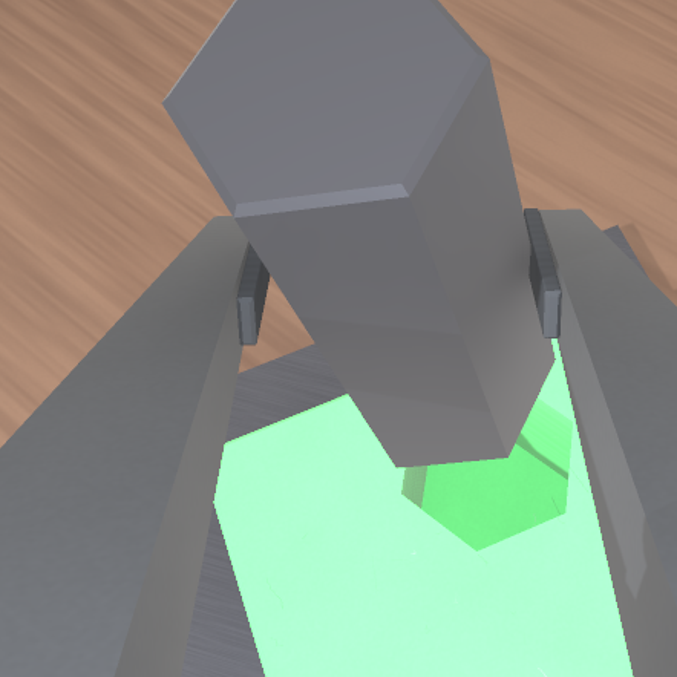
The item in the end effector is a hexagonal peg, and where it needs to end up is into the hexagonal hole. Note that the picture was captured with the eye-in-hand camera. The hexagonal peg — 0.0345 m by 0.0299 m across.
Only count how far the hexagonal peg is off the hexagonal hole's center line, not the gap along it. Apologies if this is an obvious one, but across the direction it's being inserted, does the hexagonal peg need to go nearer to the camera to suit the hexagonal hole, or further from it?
further

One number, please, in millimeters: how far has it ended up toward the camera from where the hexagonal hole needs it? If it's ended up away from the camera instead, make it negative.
+8.0 mm

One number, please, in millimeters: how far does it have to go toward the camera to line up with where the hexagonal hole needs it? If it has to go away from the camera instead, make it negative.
-8.0 mm

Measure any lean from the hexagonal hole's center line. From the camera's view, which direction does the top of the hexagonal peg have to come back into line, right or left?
Right

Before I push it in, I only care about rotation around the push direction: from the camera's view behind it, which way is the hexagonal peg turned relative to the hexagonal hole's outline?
Clockwise

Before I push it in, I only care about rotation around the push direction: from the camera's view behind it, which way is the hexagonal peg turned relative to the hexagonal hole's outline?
Clockwise

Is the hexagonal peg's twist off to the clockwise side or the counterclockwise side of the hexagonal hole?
clockwise

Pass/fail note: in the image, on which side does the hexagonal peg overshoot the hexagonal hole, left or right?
Left

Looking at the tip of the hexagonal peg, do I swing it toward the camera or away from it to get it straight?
Toward
